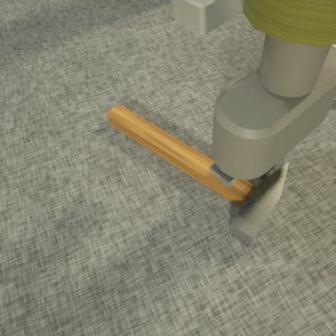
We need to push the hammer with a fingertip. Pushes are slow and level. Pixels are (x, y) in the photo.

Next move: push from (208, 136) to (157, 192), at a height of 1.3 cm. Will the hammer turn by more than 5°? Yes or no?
Yes
